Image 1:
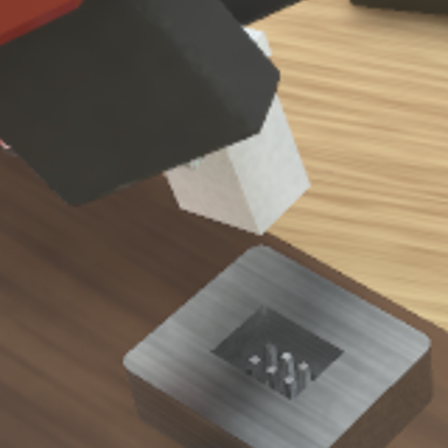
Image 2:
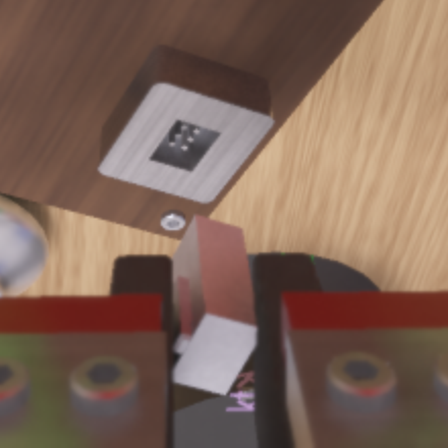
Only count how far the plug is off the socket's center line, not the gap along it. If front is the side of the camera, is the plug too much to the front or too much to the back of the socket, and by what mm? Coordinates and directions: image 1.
Too much to the back, 3 mm.
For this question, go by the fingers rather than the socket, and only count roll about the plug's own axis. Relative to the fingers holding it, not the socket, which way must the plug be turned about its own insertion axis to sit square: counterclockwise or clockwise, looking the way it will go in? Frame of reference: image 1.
Counterclockwise
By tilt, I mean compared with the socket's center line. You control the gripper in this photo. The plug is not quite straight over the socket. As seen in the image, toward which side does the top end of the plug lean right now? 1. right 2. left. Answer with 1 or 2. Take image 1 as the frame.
2
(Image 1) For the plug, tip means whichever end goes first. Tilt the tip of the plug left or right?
Left
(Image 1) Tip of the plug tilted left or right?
Right
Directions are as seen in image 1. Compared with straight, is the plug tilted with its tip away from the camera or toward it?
It's tilted with its tip toward the camera.
